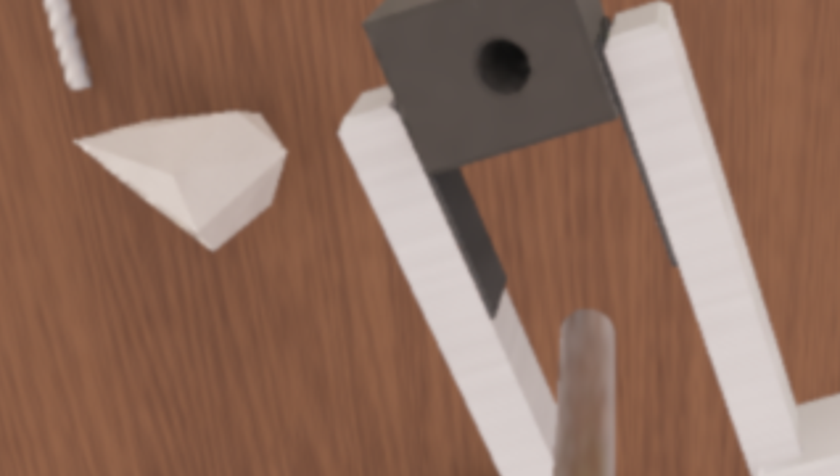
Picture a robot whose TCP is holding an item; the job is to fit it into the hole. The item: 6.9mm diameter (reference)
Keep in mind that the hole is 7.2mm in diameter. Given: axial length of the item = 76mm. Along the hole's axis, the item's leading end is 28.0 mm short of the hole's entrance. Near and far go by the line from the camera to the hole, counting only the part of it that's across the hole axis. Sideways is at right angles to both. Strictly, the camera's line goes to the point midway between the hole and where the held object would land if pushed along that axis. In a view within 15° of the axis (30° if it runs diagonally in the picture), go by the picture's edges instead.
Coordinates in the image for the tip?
[587, 333]
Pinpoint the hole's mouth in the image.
[503, 68]
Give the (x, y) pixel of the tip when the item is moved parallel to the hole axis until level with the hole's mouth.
[603, 258]
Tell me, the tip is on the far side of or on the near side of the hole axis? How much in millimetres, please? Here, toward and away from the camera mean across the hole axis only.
far side, 19.6 mm
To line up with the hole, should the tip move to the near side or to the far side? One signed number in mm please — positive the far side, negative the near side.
-19.6
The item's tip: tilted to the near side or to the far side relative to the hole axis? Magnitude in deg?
near side, 2 degrees
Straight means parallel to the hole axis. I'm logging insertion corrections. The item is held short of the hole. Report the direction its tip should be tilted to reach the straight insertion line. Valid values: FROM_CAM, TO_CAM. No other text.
FROM_CAM
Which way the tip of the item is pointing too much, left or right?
It points too much to the left.
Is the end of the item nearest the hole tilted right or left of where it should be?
left
